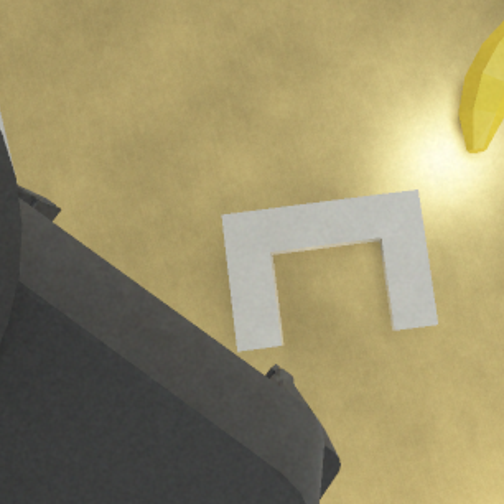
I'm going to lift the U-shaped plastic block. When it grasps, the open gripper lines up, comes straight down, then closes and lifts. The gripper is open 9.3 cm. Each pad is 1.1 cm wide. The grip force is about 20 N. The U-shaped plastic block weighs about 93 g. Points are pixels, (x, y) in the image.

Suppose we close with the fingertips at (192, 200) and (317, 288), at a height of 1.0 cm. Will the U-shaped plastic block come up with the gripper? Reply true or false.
true
